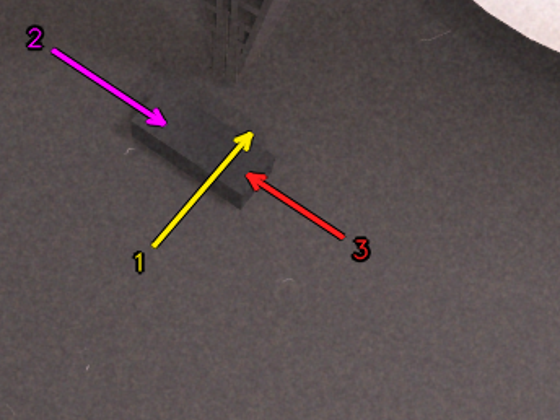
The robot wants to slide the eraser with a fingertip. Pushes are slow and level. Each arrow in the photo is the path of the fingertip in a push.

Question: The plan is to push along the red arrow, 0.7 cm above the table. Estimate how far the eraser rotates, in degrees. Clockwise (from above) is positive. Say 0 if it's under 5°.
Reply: 0
